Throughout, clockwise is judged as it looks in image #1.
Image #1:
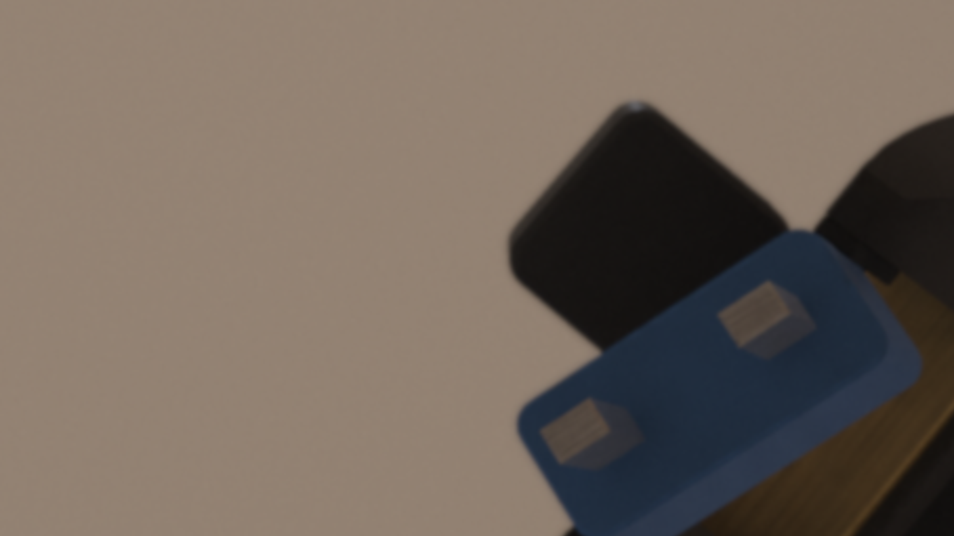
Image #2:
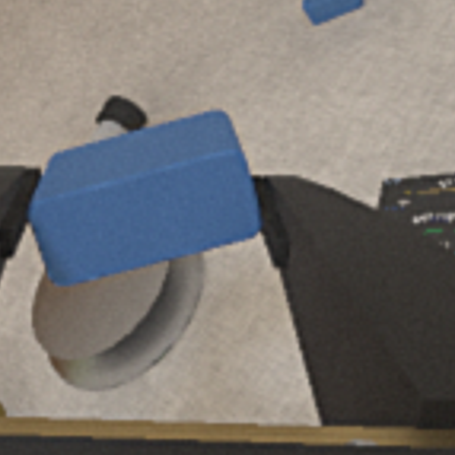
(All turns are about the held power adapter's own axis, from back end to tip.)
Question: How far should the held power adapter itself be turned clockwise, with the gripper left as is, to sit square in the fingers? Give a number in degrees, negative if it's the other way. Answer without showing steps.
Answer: -18
